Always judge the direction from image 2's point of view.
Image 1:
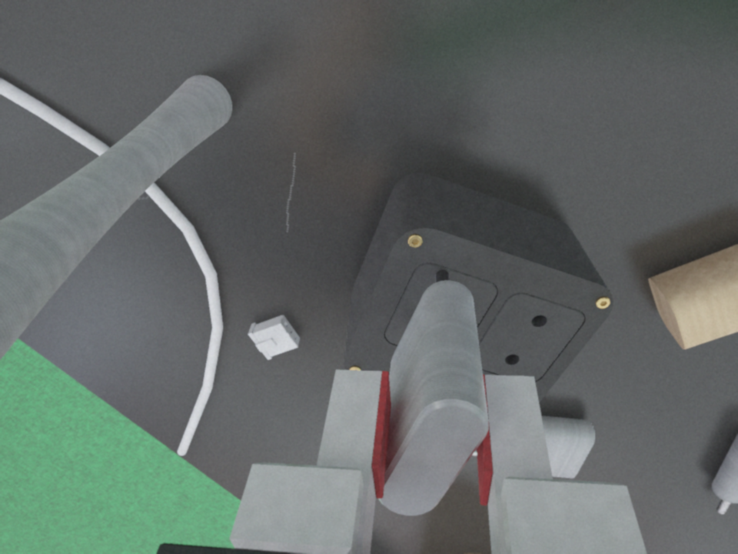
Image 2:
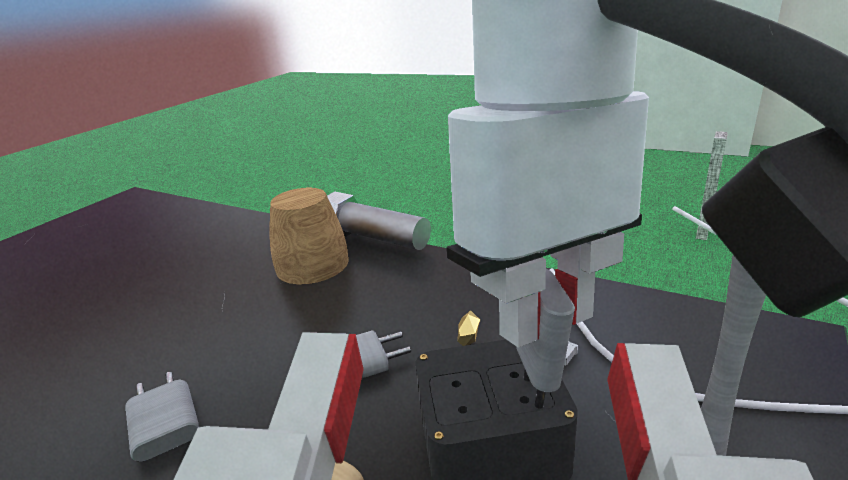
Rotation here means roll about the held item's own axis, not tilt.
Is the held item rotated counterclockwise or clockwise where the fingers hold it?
clockwise
